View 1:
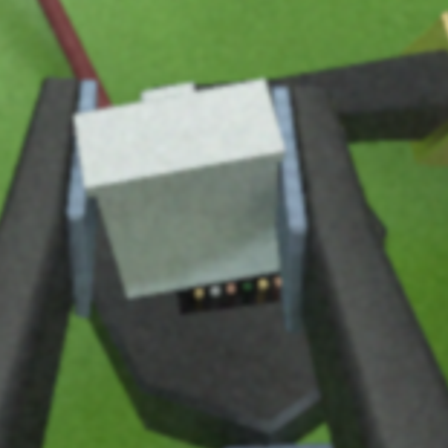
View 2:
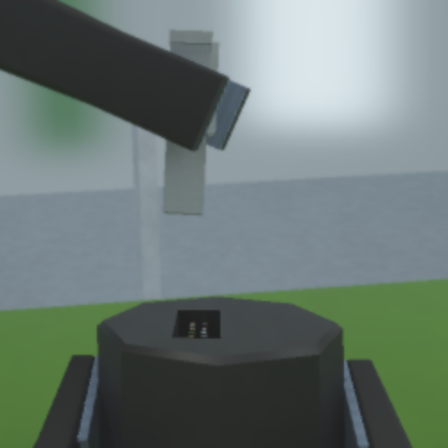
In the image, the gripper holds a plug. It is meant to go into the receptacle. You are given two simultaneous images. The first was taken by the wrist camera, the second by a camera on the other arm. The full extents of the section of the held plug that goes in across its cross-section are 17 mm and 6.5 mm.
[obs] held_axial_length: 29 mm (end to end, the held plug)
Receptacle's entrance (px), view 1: (246, 273)
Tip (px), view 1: (198, 253)
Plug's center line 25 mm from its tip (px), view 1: (180, 153)
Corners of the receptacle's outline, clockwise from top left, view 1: (168, 251), (309, 232), (326, 295), (180, 315)
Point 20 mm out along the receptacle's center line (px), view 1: (253, 216)
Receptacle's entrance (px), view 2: (197, 322)
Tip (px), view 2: (183, 212)
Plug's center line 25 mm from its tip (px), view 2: (190, 67)
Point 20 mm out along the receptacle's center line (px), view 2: (195, 197)
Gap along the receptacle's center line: 16.9 mm
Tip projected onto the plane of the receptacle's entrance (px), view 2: (185, 313)
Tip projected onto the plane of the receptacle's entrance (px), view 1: (197, 299)
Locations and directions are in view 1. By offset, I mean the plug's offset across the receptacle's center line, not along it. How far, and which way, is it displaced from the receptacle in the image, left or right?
5.6 mm left
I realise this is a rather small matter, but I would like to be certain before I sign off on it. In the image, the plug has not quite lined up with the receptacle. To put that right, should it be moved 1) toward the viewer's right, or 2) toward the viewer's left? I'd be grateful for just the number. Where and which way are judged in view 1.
1
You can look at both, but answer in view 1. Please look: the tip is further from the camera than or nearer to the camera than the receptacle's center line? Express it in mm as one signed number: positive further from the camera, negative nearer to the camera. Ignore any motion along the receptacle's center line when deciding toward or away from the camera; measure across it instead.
-4.0
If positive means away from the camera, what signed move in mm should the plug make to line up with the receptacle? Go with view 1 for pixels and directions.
+4.0 mm
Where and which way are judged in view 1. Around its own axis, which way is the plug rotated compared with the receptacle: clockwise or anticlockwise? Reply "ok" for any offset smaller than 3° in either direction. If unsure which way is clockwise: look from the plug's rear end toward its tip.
ok
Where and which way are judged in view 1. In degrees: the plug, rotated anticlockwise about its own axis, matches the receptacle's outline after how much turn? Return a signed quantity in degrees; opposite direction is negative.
-1
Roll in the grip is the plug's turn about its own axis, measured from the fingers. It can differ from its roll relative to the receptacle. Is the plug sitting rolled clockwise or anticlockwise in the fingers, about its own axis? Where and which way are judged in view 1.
Anticlockwise
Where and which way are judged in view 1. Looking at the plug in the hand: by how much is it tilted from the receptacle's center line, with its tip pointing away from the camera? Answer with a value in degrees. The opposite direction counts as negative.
-2
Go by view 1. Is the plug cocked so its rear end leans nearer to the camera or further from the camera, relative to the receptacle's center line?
Further
